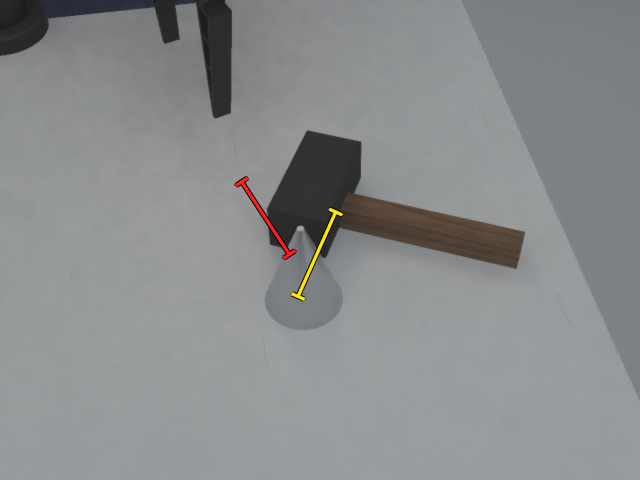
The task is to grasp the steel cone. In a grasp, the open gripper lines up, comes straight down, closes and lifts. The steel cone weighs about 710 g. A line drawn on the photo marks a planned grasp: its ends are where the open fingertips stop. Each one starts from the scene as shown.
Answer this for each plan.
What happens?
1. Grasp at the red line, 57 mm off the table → A finger hits the steel cone on the way in.
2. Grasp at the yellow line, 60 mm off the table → It slips out as the fingers close.
